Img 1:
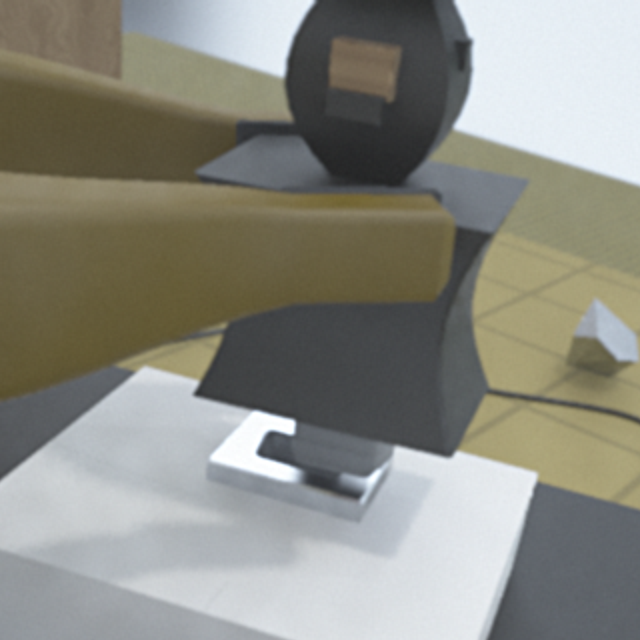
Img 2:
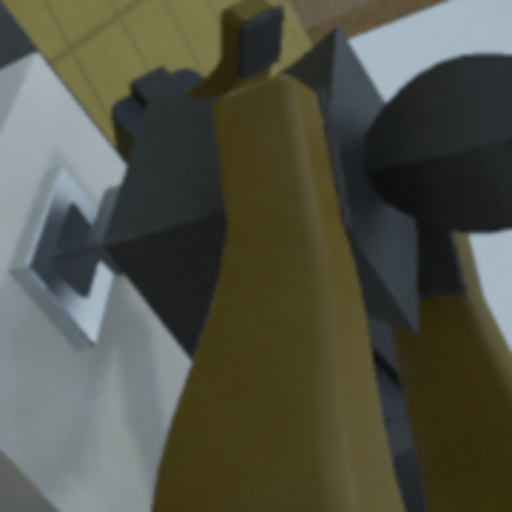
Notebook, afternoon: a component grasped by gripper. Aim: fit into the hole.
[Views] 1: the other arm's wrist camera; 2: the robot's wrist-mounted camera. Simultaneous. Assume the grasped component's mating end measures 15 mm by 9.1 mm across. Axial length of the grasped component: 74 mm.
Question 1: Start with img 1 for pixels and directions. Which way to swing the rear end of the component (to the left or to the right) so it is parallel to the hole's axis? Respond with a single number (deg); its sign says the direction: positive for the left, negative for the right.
-2

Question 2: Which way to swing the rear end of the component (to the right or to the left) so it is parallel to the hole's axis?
Right

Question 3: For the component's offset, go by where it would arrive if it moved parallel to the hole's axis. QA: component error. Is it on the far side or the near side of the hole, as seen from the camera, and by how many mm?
Near side, 4.4 mm

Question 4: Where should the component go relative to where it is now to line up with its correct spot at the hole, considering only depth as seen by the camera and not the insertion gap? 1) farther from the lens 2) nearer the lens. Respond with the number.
1

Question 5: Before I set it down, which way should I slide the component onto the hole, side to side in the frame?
Left

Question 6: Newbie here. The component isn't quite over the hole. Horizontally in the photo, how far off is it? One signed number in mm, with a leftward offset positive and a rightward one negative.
-5.3 mm

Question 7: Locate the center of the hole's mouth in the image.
x=304, y=453

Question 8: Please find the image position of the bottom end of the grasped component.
x=339, y=457

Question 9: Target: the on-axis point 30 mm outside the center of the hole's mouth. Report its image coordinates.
x=329, y=263

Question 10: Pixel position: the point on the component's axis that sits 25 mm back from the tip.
x=356, y=296

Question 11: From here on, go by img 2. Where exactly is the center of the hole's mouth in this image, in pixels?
x=78, y=252

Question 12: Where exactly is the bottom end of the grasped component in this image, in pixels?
x=109, y=234

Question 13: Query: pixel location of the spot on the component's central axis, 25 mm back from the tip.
x=257, y=196

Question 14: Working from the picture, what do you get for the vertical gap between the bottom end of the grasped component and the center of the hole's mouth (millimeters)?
2.7 mm

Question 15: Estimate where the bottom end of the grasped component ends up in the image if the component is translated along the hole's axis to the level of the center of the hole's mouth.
x=95, y=238

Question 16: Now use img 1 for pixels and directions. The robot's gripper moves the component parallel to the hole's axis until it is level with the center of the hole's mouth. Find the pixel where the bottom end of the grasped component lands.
x=336, y=472

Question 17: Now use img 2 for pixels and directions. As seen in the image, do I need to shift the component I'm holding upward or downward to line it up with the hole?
downward
